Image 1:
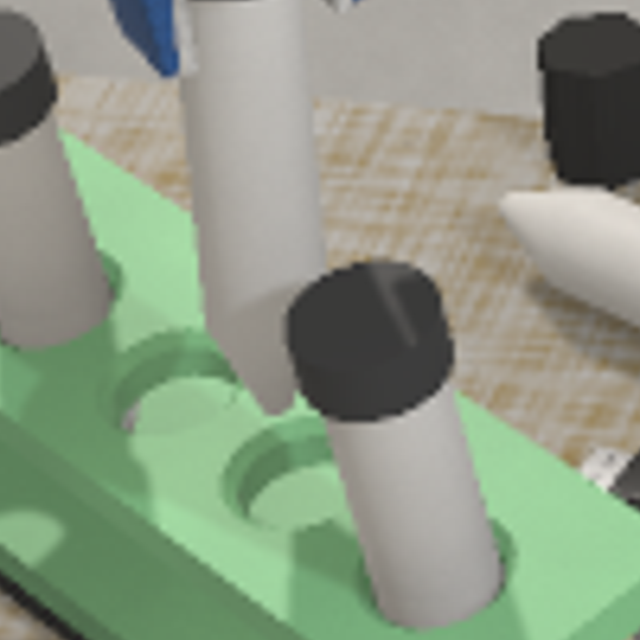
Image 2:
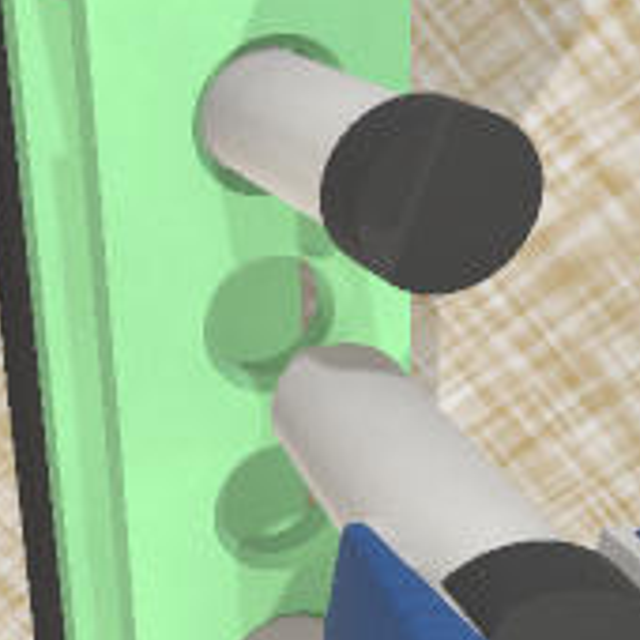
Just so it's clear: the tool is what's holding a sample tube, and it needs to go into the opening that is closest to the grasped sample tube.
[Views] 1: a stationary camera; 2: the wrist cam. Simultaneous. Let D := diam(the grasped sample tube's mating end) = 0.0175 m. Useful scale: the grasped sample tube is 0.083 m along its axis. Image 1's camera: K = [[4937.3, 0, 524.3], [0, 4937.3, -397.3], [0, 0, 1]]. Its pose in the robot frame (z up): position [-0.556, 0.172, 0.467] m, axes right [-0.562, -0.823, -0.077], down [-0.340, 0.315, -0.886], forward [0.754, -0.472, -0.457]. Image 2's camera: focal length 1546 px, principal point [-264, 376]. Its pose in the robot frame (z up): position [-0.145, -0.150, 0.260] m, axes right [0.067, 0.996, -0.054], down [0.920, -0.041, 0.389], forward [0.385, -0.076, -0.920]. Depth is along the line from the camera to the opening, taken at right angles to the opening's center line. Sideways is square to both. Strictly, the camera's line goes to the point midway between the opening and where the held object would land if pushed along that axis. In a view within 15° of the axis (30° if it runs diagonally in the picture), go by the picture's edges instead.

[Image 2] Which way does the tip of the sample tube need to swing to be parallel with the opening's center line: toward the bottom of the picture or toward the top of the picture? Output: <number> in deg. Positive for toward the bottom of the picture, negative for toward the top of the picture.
5
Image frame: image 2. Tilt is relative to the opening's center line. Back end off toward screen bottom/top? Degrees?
Toward screen bottom, 5°
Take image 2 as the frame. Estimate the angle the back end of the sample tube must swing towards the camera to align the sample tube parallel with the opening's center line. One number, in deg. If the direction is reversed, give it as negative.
-8
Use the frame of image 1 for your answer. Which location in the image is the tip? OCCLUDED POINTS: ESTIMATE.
[276, 405]
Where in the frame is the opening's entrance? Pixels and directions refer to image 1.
[299, 472]
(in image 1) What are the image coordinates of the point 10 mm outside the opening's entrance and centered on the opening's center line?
[283, 419]
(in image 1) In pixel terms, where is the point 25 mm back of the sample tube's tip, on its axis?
[262, 259]
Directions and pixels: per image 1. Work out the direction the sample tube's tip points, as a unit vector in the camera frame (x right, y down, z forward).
[0.05, 0.88, 0.48]
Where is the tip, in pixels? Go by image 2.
[305, 363]
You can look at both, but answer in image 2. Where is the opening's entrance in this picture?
[279, 320]
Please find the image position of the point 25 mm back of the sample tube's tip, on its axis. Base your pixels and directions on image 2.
[362, 434]
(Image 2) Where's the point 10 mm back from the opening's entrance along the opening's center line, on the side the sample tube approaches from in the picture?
[310, 344]
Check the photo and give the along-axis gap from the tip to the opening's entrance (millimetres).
10 mm
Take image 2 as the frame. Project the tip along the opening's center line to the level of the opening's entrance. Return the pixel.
[273, 337]
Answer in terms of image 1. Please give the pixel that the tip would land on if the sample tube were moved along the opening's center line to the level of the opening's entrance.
[293, 460]
